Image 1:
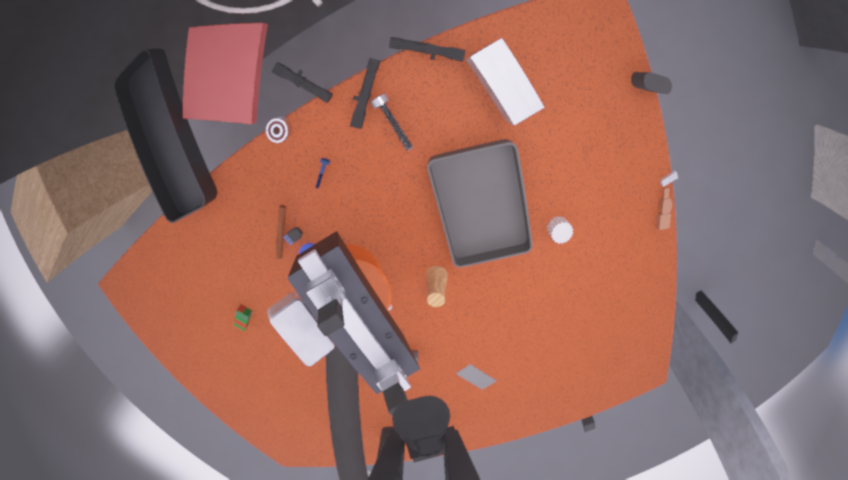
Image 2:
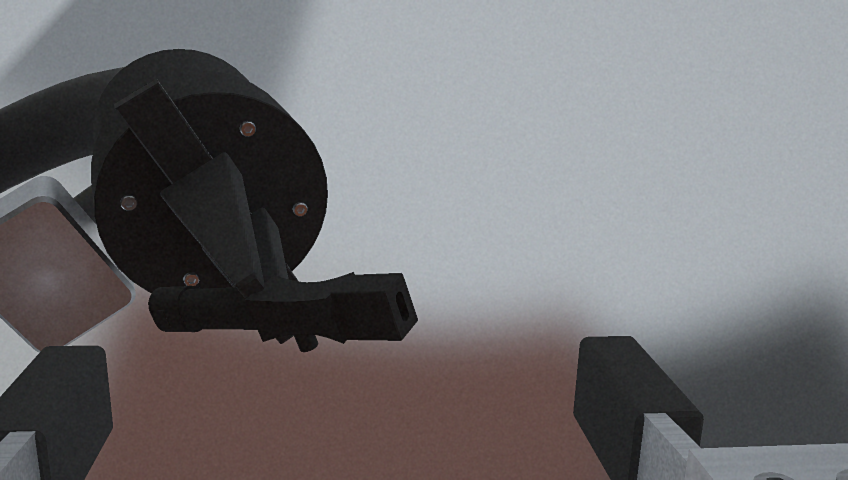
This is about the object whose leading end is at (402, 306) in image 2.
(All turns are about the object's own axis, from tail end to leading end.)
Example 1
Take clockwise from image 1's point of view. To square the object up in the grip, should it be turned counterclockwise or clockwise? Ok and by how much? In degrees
16° clockwise
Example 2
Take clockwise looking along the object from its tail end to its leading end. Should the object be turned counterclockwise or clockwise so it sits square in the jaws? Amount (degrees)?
16° clockwise
